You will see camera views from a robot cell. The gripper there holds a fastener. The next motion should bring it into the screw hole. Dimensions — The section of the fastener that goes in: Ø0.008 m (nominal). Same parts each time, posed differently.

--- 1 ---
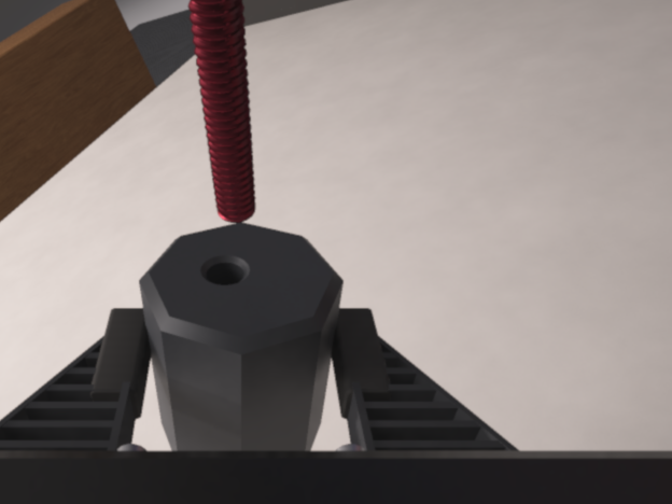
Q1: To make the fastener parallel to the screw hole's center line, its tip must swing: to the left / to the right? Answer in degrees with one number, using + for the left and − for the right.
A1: +4
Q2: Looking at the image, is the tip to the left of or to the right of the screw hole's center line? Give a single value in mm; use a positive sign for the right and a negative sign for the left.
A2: +2.5
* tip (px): (236, 210)
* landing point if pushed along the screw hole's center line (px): (236, 266)

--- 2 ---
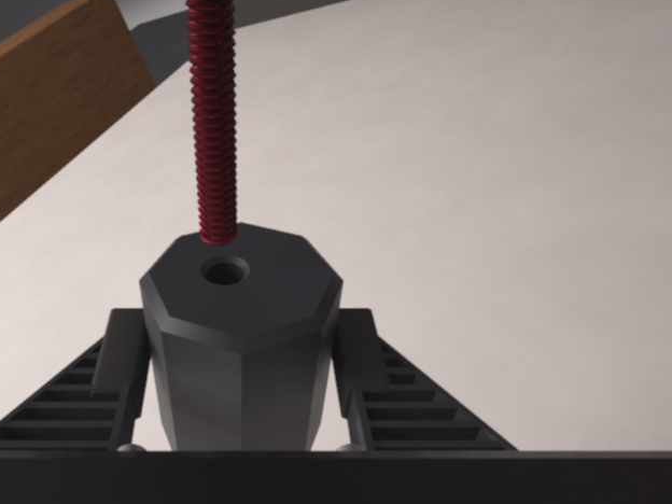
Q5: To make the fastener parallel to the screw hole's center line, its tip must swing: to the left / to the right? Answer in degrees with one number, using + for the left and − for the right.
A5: 0
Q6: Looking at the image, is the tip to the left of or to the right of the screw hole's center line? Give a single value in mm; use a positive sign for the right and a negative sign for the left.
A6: -1.1
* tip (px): (218, 235)
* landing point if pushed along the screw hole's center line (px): (219, 265)

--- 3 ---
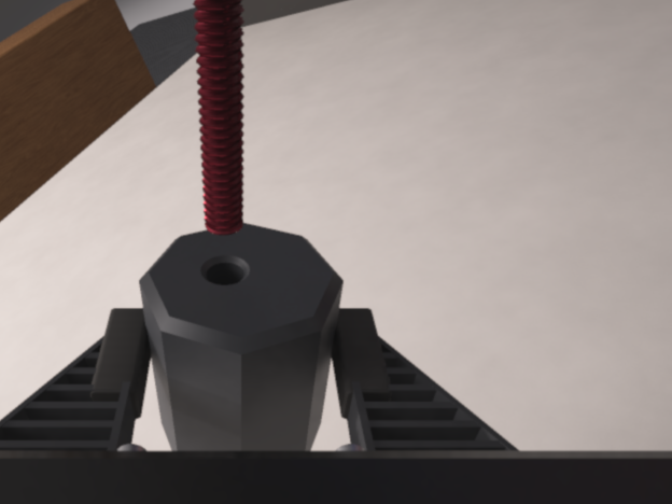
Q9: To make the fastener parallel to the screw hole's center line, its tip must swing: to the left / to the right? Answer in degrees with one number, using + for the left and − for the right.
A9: 0
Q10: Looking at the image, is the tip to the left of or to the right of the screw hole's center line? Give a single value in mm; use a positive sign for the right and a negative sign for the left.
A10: 0.0
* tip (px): (224, 225)
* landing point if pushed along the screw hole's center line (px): (225, 269)

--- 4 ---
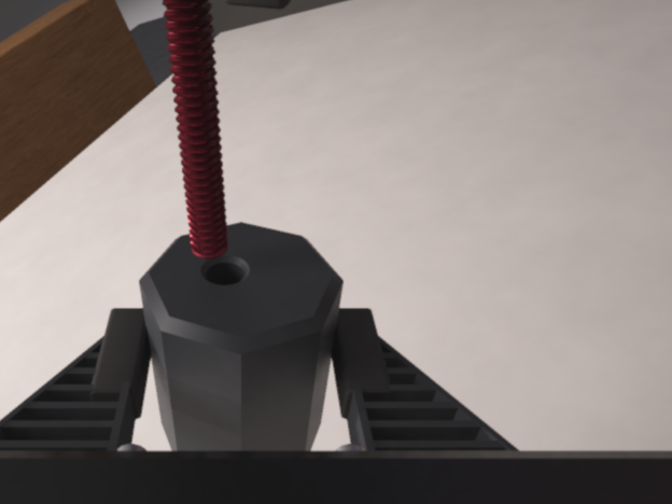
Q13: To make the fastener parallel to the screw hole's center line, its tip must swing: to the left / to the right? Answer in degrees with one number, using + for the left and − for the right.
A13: +2
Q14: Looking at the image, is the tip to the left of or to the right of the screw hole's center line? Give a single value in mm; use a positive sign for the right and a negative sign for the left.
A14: -3.1
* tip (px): (209, 249)
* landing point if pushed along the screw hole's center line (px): (210, 265)

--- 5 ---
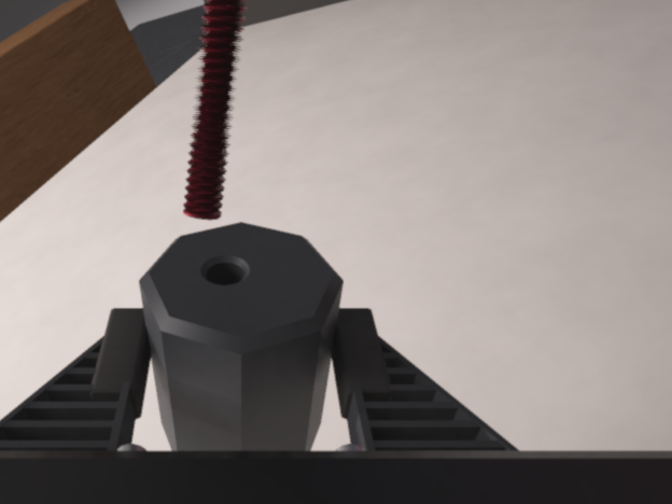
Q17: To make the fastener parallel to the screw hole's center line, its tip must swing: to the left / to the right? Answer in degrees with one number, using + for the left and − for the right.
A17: -9
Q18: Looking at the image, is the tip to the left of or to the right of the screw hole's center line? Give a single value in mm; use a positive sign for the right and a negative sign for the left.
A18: -4.4
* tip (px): (201, 215)
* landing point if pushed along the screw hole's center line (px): (204, 267)

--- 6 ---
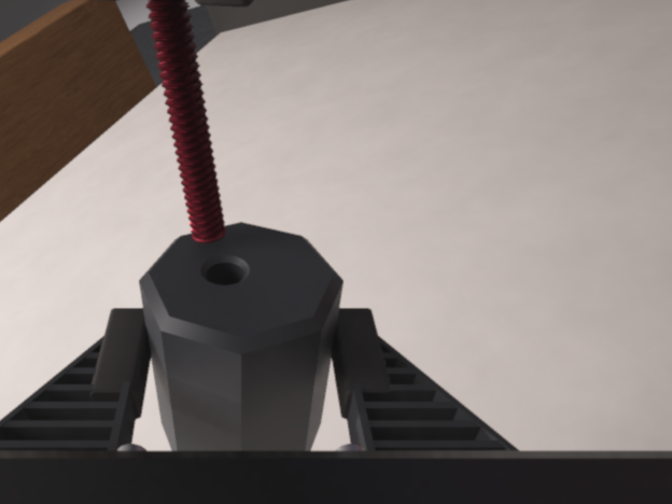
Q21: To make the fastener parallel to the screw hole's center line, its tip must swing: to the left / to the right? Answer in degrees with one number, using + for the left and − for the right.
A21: +7
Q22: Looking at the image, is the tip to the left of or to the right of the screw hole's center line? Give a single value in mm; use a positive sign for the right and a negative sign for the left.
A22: -3.2
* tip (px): (209, 235)
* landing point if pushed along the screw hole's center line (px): (209, 241)

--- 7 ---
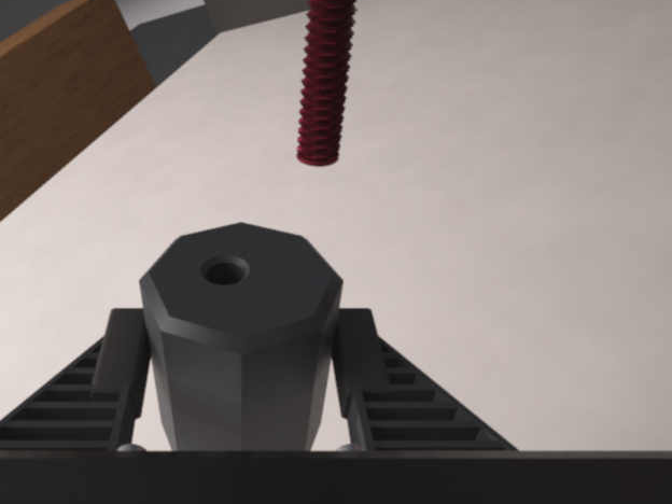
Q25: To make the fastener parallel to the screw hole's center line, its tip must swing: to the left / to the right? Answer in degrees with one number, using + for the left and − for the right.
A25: 0
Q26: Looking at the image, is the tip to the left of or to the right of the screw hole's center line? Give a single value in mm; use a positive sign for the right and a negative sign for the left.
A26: +17.3
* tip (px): (317, 158)
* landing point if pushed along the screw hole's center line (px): (305, 272)

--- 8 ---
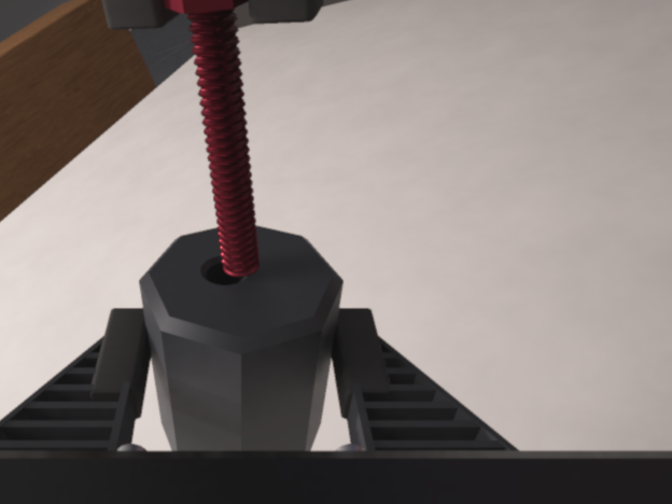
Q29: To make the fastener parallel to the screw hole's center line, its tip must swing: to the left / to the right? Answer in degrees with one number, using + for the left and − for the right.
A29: +5
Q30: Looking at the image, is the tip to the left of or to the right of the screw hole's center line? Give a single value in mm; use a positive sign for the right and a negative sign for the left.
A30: +3.5
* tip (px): (241, 266)
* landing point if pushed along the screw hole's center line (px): (241, 272)
